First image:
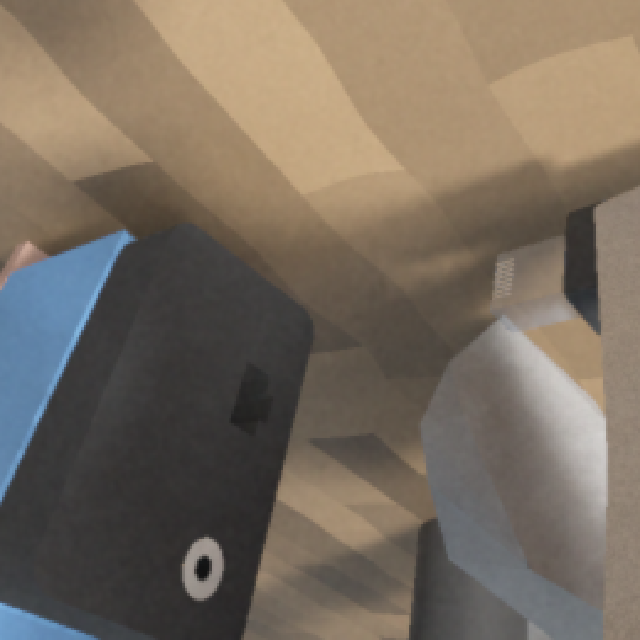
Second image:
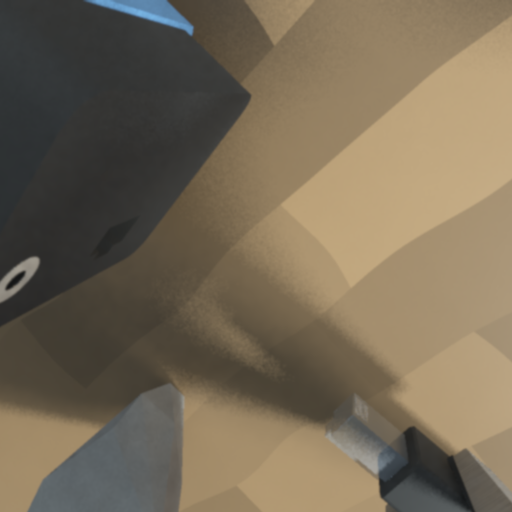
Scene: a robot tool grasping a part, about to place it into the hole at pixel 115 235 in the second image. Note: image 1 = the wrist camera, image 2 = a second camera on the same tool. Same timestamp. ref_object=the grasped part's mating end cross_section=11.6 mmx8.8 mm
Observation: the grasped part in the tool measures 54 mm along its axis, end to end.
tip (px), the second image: (342, 413)
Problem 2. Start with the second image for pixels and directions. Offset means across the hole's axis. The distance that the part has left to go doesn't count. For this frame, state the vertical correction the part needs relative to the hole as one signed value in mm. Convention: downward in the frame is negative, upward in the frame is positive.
-4.6 mm
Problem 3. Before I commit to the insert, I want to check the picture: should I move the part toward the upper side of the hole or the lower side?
Move it toward the lower side in the picture.
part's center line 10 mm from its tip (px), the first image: (554, 279)
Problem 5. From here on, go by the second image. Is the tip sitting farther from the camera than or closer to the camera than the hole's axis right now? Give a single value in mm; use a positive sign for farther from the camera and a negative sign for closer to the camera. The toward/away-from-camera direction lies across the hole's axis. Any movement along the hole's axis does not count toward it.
9.9
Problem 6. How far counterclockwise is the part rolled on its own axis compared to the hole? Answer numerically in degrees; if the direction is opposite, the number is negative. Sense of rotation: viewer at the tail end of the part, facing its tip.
-7
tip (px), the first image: (503, 293)
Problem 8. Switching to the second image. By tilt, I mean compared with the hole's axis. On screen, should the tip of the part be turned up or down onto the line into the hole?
up
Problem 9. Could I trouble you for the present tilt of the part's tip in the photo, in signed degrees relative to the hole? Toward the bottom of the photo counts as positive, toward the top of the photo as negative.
+3°
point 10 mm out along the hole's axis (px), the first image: (288, 391)
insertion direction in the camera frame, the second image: [-0.73, -0.68, -0.08]
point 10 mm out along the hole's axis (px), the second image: (156, 272)
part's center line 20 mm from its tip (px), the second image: (413, 473)
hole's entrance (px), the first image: (250, 398)
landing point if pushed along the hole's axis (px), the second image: (140, 225)
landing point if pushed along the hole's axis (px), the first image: (267, 347)
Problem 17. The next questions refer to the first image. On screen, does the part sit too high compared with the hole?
Yes
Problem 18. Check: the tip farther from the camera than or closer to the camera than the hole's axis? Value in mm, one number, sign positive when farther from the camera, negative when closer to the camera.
6.3
